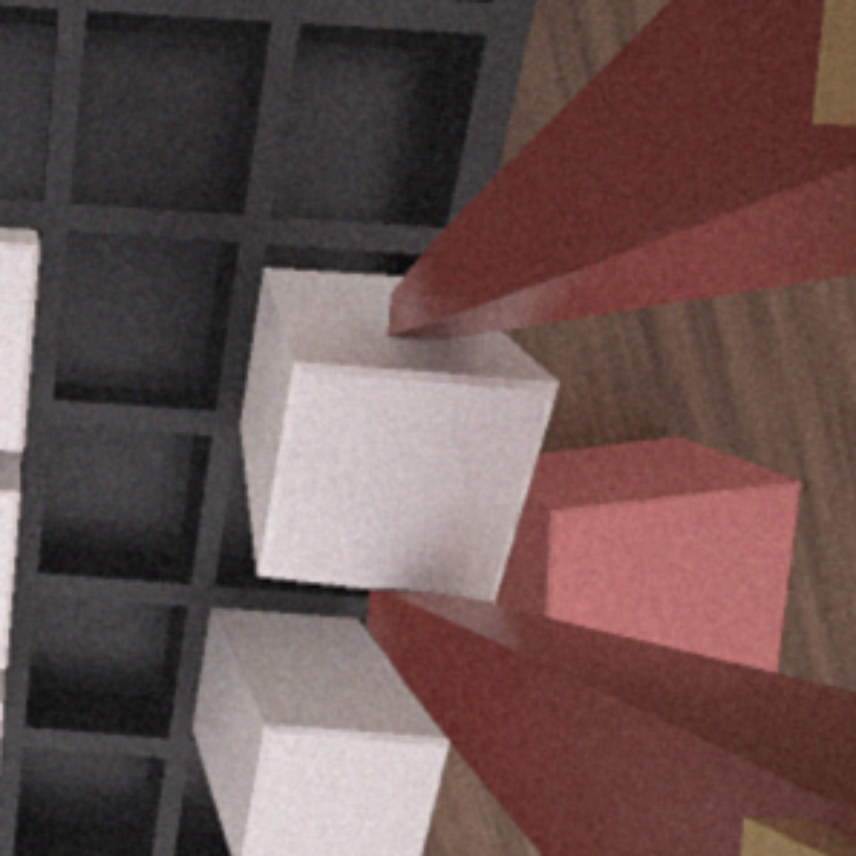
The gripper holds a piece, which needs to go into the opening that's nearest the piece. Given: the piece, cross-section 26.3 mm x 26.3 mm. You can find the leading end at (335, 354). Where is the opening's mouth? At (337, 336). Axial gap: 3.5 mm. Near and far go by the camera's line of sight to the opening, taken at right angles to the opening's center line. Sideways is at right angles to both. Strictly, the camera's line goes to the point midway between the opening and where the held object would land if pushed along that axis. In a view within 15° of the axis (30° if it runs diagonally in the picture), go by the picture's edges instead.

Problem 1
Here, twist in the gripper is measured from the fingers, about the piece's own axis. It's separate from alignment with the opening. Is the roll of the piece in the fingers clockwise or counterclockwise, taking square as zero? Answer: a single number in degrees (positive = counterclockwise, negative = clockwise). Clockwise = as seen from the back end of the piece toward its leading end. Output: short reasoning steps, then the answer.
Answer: Across its leading end, its midline runs from (256, 348) to (415, 361)
Square in the fingers, that would run from (256, 353) to (416, 356)
So it's rolled about 3° clockwise
Answer: -3

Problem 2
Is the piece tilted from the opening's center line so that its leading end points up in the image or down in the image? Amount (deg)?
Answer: up, 10 degrees

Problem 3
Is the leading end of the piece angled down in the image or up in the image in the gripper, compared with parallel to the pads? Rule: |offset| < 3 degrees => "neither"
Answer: up

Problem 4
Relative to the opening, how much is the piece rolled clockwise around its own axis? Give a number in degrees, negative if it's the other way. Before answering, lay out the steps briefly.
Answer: Across its leading end, its midline runs from (256, 348) to (415, 361)
Matched to the opening, that would run from (257, 347) to (415, 362)
So it's rolled about 1° counterclockwise
Answer: -1

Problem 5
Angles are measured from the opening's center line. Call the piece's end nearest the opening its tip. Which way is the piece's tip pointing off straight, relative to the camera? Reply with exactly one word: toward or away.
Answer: away

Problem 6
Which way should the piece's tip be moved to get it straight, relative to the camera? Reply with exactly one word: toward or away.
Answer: toward

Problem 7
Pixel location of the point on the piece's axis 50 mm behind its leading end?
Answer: (390, 471)

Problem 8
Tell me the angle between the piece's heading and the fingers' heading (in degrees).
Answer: 25 degrees

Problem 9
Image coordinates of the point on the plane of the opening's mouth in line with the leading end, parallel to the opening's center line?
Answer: (328, 351)

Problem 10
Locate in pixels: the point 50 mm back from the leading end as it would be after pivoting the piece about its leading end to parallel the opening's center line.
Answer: (472, 425)
